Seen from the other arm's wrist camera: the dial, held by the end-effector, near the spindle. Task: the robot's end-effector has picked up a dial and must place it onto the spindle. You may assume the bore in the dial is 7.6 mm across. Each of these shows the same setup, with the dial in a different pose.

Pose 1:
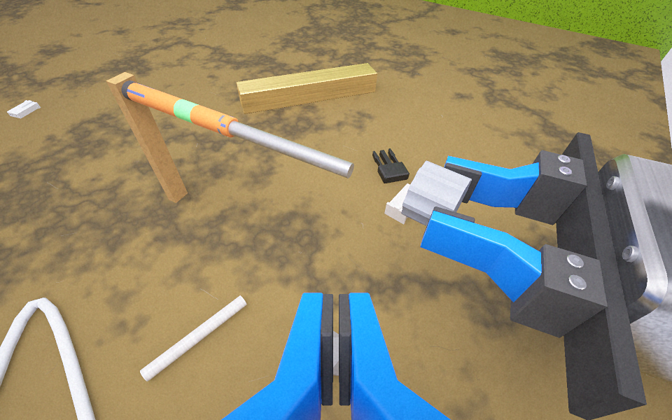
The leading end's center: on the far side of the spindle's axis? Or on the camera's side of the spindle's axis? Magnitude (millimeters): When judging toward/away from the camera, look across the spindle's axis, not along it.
far side, 2.9 mm
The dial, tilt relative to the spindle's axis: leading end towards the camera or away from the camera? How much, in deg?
away, 5 deg
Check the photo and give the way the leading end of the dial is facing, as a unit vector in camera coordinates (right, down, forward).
[-0.83, -0.43, 0.36]
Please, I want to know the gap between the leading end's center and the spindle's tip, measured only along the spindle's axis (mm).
29.2 mm

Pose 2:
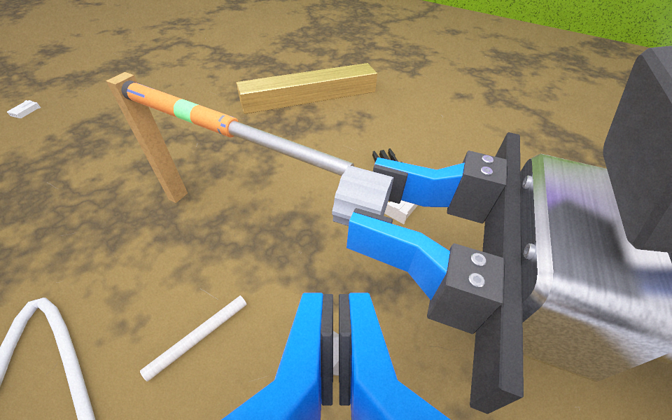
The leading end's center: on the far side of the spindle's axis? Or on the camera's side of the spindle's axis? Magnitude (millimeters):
camera's side, 6.4 mm
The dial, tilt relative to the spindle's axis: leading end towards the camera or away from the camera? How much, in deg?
towards, 5 deg
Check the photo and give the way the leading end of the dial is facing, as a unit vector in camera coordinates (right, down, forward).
[-0.94, -0.28, 0.21]
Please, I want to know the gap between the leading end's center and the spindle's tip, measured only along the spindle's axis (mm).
2.1 mm

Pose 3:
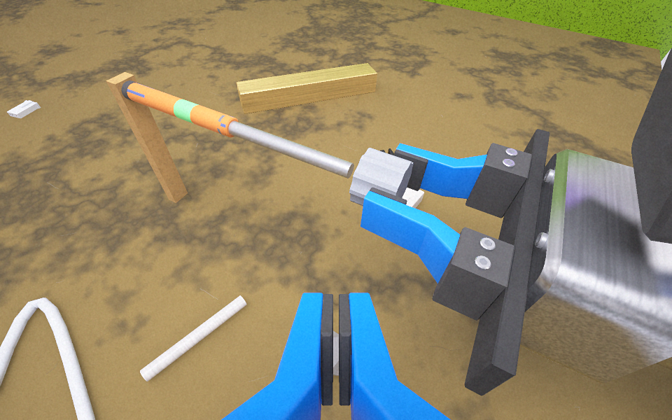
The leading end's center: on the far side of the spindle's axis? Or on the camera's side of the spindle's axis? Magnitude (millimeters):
0.0 mm
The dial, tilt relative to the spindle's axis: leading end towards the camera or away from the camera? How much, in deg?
0 deg
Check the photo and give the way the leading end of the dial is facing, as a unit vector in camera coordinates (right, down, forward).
[-0.88, -0.36, 0.29]
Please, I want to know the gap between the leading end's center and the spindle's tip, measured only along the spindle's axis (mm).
5.6 mm

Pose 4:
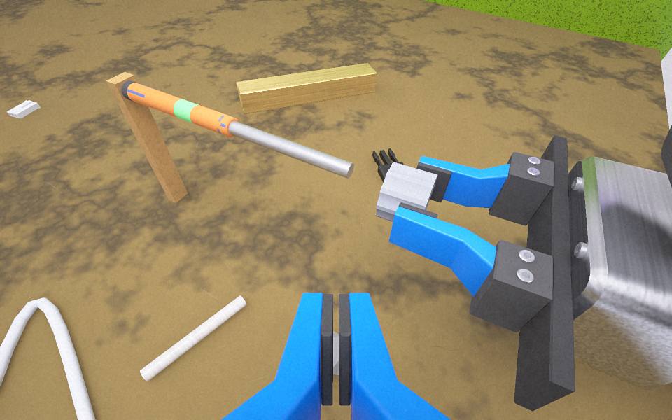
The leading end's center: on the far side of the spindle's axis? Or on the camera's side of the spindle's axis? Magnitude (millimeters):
far side, 2.9 mm
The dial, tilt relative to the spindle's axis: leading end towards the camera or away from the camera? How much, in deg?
towards, 1 deg
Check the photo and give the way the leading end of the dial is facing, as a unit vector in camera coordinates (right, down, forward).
[-0.91, -0.32, 0.28]
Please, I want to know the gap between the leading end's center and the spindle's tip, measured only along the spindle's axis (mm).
17.5 mm
